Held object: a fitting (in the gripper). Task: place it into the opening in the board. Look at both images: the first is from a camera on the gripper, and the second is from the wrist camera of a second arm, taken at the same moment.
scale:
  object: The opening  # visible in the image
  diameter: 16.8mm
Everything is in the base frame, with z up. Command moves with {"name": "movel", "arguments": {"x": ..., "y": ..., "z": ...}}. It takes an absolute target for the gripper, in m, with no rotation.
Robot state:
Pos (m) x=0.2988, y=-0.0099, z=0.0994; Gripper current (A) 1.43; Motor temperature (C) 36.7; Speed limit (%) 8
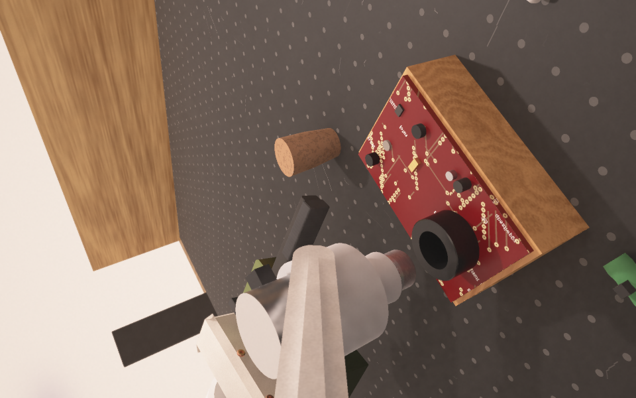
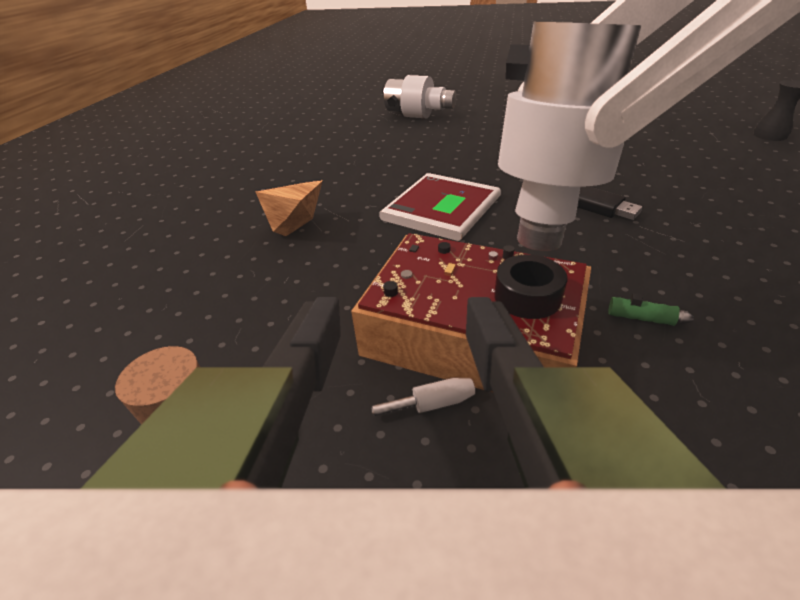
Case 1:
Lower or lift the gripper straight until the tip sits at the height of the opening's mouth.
{"name": "movel", "arguments": {"x": 0.2988, "y": -0.0099, "z": 0.0835}}
